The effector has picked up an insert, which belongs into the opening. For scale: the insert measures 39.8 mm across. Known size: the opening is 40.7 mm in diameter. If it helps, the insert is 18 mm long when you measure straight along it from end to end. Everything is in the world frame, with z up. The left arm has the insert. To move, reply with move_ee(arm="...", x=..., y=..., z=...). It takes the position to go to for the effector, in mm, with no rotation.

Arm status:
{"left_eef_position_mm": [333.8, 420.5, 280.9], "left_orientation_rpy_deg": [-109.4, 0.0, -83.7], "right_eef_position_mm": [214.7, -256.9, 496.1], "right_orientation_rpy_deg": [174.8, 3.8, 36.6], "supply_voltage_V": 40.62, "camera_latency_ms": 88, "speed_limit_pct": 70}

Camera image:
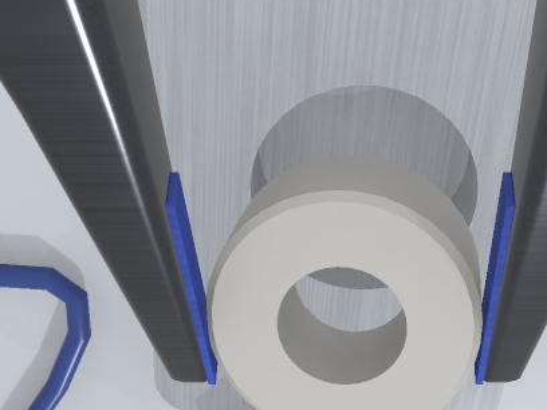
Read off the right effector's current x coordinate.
214.7 mm
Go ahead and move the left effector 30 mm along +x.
move_ee(arm="left", x=363.8, y=420.5, z=280.9)
